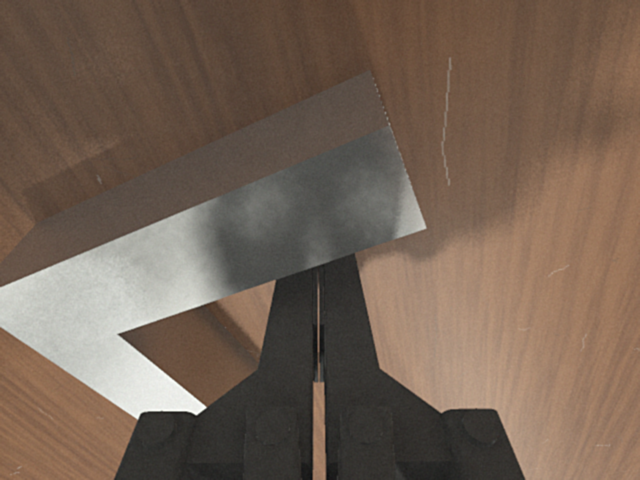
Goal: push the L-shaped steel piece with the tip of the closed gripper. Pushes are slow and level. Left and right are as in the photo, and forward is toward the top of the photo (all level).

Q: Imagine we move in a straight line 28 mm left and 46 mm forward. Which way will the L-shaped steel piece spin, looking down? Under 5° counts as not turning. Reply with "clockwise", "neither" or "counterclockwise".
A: counterclockwise

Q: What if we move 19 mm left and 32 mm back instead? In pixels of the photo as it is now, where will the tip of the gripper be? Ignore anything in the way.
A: (248, 361)
